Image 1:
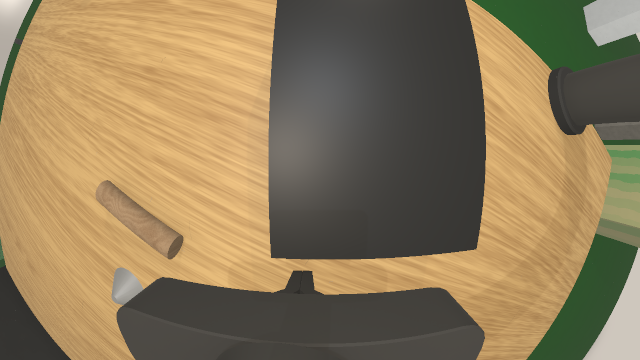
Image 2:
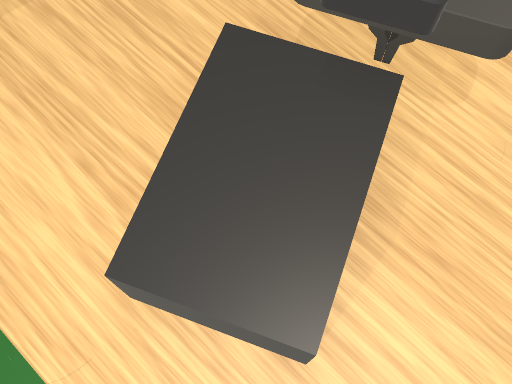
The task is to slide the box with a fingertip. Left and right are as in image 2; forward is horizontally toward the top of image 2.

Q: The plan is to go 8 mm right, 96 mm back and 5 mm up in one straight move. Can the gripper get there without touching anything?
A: No
